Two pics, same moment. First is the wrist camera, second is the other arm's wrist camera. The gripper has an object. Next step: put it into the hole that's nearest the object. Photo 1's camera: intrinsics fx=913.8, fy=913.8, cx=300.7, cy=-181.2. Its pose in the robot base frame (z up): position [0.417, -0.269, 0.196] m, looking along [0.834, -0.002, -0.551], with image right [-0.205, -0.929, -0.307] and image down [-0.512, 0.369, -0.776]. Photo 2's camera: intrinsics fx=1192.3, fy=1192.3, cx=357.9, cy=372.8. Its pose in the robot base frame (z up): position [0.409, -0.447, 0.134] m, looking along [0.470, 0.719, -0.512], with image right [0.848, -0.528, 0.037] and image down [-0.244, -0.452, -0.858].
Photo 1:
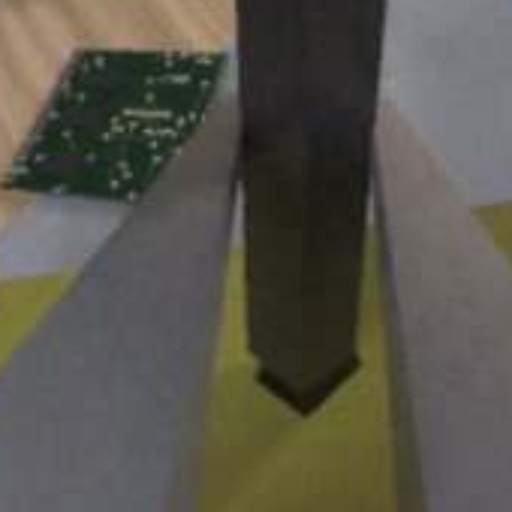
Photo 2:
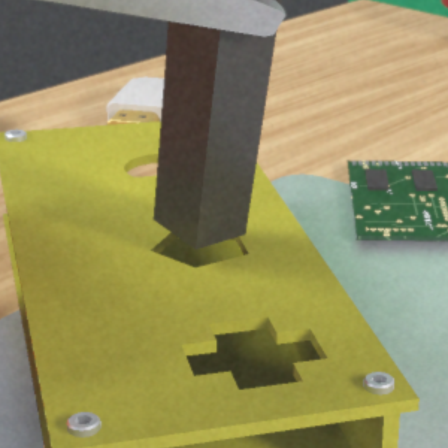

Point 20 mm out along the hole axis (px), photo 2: (198, 156)
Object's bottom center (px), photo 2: (201, 218)
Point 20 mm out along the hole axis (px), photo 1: (272, 300)
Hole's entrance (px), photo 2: (201, 245)

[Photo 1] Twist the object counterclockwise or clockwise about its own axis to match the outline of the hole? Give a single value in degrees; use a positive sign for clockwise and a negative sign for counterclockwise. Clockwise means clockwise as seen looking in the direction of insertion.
0

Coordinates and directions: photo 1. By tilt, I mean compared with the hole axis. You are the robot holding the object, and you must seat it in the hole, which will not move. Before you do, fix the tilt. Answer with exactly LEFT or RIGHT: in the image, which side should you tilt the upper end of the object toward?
LEFT

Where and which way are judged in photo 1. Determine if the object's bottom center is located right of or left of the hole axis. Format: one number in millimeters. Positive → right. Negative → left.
1.0

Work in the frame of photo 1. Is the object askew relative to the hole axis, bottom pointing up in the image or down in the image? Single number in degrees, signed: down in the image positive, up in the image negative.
2
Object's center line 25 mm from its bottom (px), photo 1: (303, 256)
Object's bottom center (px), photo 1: (301, 335)
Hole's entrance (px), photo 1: (307, 352)
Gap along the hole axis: 6.6 mm
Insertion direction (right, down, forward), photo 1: [0.31, 0.78, 0.55]
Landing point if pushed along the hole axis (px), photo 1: (312, 352)
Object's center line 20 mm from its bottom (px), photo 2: (210, 142)
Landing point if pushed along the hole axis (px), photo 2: (202, 247)
